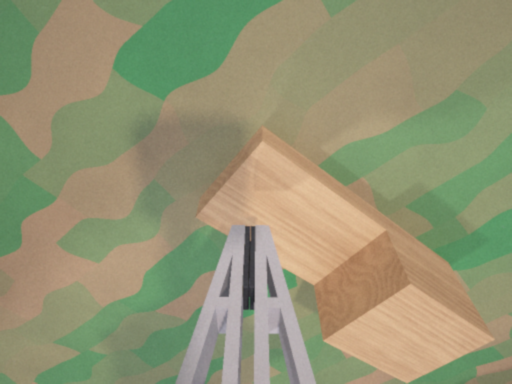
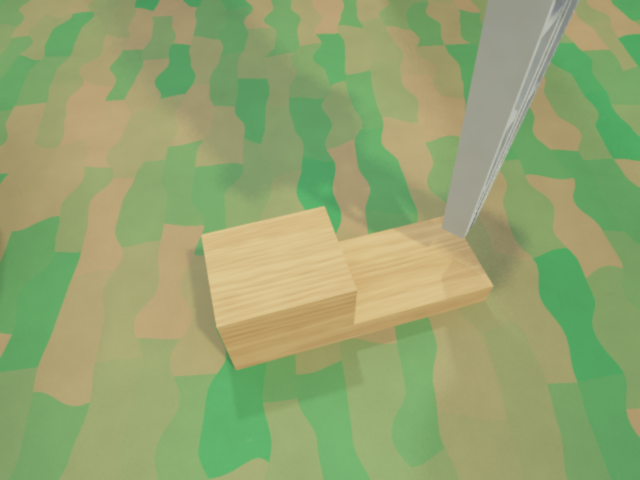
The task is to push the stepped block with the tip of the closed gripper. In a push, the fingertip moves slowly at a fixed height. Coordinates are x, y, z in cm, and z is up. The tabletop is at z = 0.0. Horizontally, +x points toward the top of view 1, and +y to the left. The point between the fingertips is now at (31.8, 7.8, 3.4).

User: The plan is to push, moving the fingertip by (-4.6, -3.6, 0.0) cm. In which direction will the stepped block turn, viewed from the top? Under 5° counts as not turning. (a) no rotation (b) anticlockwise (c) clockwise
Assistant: b
